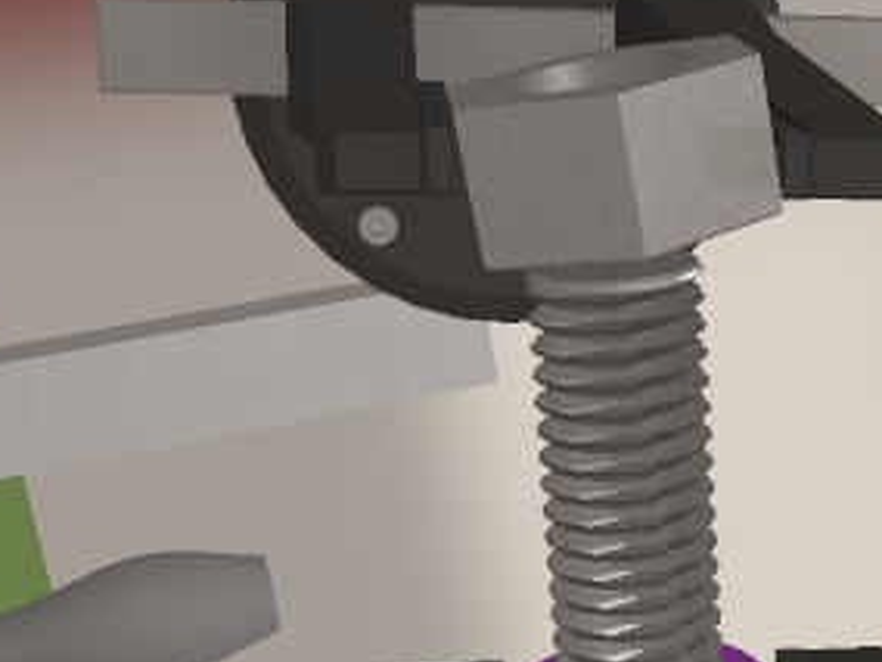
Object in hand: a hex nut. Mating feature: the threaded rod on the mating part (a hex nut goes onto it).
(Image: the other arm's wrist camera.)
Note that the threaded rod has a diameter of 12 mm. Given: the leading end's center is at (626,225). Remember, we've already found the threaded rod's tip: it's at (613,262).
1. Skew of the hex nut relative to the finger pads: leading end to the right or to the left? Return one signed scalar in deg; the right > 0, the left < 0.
11
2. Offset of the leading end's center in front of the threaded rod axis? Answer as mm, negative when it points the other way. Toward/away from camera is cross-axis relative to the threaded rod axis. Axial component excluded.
-0.8
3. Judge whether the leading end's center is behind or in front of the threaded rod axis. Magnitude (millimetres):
Behind, 0.8 mm
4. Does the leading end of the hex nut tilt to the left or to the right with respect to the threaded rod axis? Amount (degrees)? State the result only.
Right, 6 deg
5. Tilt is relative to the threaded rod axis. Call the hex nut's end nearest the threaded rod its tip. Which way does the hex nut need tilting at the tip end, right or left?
Left
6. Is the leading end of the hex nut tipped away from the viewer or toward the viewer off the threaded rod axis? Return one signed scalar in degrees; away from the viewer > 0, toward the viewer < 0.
1
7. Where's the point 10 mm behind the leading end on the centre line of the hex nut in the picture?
(599,74)
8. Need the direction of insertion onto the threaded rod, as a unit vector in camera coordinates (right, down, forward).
[0.05, 0.95, 0.31]
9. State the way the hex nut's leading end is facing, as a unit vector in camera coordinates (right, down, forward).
[0.16, 0.93, 0.33]
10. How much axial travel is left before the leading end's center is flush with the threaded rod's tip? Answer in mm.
2.2 mm
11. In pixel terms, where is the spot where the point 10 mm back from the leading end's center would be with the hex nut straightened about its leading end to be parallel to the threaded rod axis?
(616,71)
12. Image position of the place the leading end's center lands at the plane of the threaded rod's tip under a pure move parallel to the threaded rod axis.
(628,259)
